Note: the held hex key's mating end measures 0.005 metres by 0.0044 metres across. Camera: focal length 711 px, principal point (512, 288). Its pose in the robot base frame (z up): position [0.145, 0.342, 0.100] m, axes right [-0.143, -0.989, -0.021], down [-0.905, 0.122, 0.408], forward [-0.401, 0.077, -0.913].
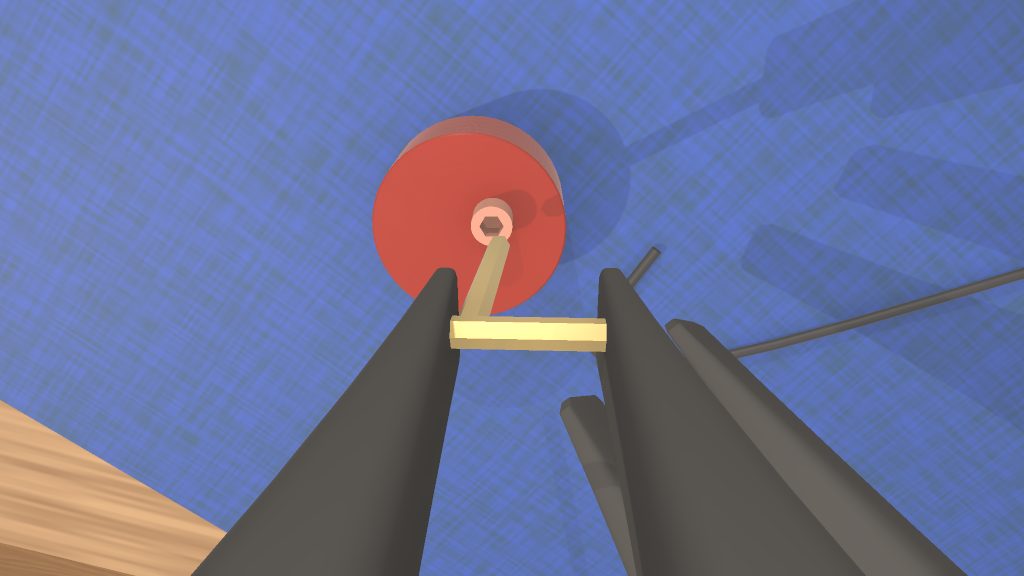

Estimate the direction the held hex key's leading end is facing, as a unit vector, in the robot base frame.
[-0.14, -0.02, -0.99]
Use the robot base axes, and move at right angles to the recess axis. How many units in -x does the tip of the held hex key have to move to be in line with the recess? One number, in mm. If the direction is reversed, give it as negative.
-2.2
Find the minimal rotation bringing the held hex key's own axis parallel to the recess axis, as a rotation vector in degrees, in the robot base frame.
[1, -8, 0]
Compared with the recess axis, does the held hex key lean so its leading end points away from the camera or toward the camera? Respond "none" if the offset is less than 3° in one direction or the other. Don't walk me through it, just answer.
away
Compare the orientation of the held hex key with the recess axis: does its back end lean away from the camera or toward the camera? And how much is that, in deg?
toward, 7°
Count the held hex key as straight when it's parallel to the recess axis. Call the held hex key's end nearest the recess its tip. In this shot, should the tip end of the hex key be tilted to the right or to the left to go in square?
It should be tilted to the left.
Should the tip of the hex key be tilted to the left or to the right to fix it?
The tip should be tilted to the left.
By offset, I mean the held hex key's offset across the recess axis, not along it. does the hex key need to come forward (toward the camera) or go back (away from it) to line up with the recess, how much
forward, 1.6 mm
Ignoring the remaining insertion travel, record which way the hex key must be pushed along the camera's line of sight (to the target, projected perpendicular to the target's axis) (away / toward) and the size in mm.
Toward, 1.6 mm
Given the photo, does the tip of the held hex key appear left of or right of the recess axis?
right
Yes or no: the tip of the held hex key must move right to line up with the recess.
no
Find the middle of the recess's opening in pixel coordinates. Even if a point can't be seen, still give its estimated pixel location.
(491, 226)
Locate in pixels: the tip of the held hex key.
(499, 244)
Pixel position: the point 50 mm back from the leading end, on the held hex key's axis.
(474, 313)
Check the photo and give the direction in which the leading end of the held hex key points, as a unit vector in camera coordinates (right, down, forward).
[0.06, -0.28, 0.96]
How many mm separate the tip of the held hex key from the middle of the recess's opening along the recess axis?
7.2 mm
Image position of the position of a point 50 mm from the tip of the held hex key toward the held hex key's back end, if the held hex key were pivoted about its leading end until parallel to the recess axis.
(487, 351)
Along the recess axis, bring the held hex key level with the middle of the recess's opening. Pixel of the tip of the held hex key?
(500, 234)
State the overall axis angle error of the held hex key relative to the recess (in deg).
8°
